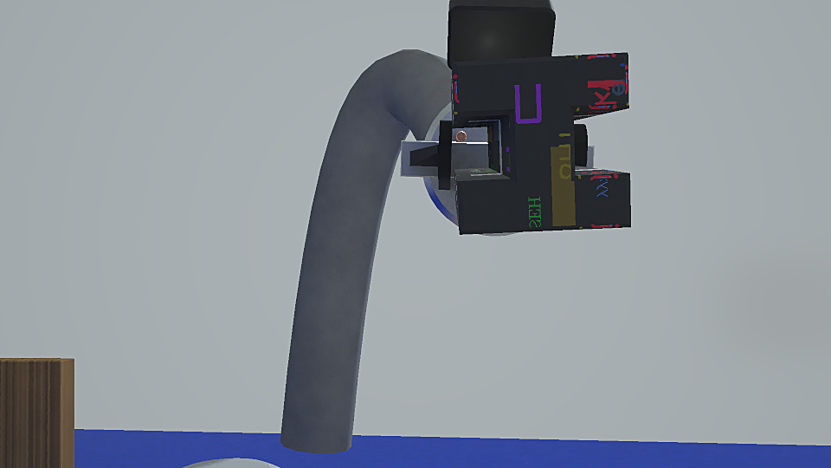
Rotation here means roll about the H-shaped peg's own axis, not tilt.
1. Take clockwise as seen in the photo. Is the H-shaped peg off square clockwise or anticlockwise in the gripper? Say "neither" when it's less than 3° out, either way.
anticlockwise
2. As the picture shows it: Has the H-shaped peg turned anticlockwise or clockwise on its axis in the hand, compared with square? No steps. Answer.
anticlockwise
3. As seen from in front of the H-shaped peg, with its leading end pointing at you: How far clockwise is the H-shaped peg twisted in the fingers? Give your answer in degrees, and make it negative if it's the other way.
-4.4
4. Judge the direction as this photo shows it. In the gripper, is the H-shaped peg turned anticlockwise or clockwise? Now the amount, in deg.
4.4° anticlockwise
